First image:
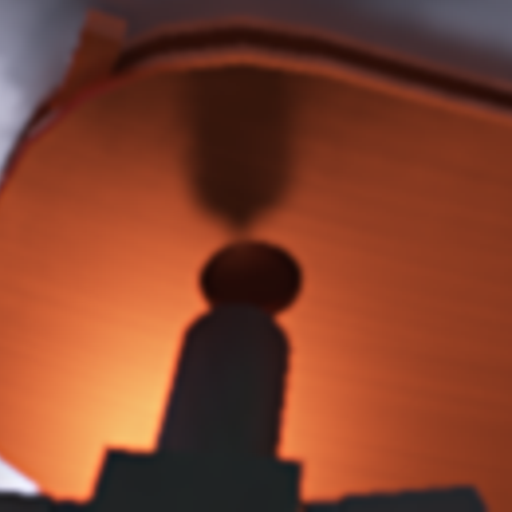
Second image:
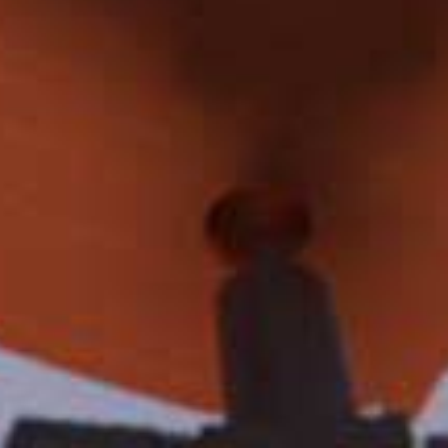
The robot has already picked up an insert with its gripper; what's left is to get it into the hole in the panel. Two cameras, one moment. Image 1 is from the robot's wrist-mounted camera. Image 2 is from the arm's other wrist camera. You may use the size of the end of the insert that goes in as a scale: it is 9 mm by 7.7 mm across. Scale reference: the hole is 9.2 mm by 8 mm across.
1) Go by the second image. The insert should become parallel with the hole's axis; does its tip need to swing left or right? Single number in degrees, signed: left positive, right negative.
-6

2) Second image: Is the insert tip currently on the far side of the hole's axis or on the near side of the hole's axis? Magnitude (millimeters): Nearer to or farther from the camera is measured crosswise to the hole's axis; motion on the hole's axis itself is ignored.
Far side, 0.3 mm

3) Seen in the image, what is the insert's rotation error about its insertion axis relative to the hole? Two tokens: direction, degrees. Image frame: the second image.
anticlockwise 19
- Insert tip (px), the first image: (235, 347)
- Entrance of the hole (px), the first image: (250, 282)
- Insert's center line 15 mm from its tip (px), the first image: (210, 482)
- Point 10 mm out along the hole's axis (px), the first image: (253, 359)
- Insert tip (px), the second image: (272, 303)
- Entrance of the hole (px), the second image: (258, 231)
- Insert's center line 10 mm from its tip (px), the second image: (287, 395)
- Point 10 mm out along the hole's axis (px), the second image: (253, 306)
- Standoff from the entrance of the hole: 9.0 mm
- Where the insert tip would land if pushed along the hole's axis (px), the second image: (275, 236)
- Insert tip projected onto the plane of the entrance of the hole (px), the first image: (234, 278)
